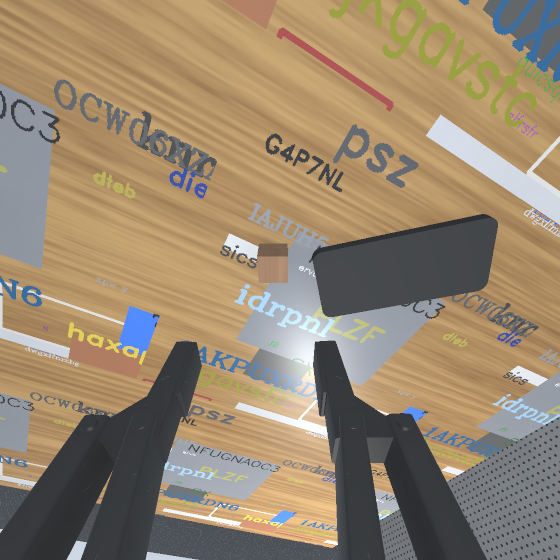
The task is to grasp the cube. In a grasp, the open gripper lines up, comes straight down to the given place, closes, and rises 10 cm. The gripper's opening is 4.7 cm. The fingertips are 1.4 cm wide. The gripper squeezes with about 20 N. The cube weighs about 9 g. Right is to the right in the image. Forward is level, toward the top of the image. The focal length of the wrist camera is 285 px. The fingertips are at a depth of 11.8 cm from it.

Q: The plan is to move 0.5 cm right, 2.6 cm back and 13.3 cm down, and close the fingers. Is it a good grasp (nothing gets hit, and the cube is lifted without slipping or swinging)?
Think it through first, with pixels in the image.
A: Open fingertips: (247, 259) and (302, 258)
Their height above the table: 1.0 cm
Way in: clear.
The fingers overlap it by 1.5 cm from their tips.
Width at the pads: 2.4 cm
Once gripped, the pads press on it head-on.
Weight: about 9 g
Center of mass: (273, 262), 0.2 cm horizontally from the middle of where it's gripped
The pads can hold that.
Answer: Yes

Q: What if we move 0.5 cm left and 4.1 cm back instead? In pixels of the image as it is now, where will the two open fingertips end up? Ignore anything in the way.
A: (201, 413) and (297, 413)

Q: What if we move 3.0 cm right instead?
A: (271, 353) and (386, 353)

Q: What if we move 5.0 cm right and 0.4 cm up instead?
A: (321, 361) and (439, 361)

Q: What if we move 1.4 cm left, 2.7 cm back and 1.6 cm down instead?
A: (186, 368) and (278, 368)
